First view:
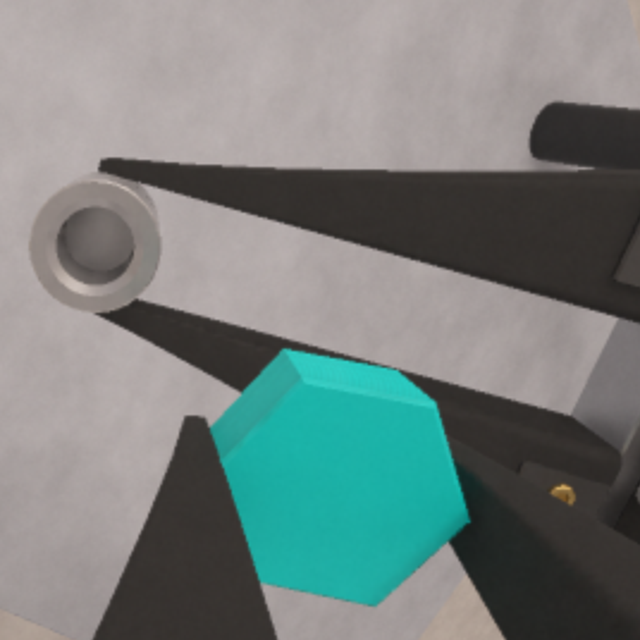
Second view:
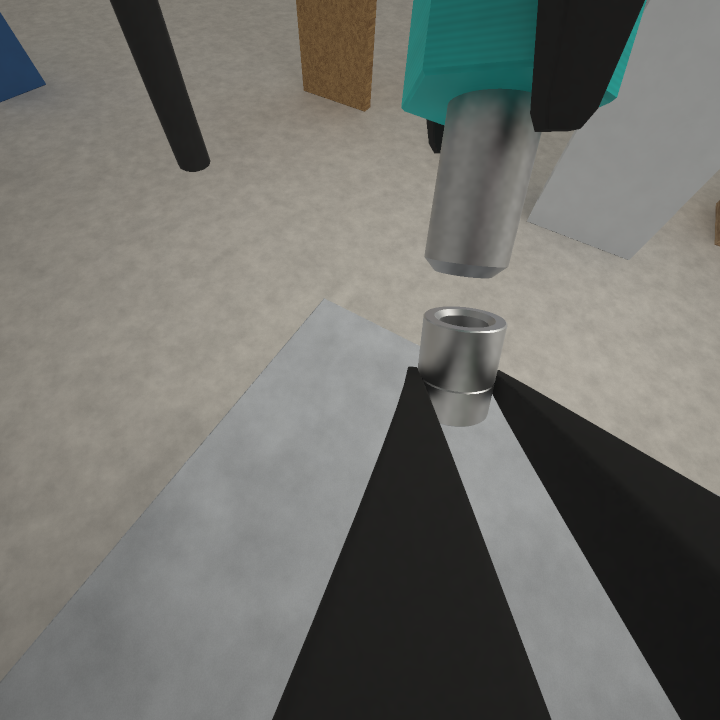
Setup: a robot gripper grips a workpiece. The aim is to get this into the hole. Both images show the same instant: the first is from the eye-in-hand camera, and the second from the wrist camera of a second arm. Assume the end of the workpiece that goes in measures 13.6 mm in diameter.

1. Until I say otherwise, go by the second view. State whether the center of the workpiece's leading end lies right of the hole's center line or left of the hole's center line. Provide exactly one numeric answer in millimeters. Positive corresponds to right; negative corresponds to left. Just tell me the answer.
-1.8
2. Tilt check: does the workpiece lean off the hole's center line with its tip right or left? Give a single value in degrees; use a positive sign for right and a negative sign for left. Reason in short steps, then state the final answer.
Tip at (462, 273)
30 mm back along its center line: (507, 49)
If it were straight, that would be at (498, 42)
The difference has a component of 10.2 px right
At about 8.0 px/mm, that's 10.2 / 8.0 = 1.3 mm
Its back end leans asin(1.3 / 30) = 2° that way, so its tip points left
Answer: -2
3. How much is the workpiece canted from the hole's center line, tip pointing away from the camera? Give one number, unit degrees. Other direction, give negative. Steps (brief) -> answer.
Tip at (462, 273)
30 mm back along its center line: (507, 49)
If it were straight, that would be at (498, 42)
The difference has a component of 6.6 px away from the camera
At about 3.19 px/mm, that's 6.6 / 3.19 = 2.1 mm
Its back end leans asin(2.1 / 30) = 4° that way, so its tip points toward the camera
Answer: -4
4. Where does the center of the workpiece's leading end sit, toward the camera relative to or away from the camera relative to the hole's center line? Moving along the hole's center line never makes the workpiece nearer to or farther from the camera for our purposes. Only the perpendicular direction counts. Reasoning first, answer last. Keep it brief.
Tip at (462, 273), hole at (464, 317)
Gap along the axis ≈ 19.6 mm
Pushed straight in, it lands at (446, 376)
Its miss has a component of 57.9 px toward the camera
Scale that way ≈ 1.45 px/mm
Offset = 57.9 / 1.45 = 39.9 mm
Answer: Toward
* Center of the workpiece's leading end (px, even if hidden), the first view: (292, 403)
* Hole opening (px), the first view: (94, 248)
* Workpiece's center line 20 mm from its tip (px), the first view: (311, 441)
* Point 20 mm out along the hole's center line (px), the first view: (85, 266)
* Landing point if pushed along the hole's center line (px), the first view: (274, 369)
